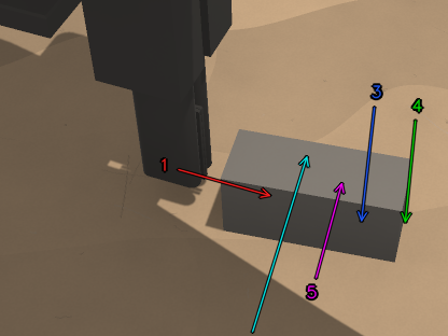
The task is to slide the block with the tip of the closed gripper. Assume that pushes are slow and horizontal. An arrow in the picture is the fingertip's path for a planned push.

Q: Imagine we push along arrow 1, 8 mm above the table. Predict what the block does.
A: It slides along with almost no turn.
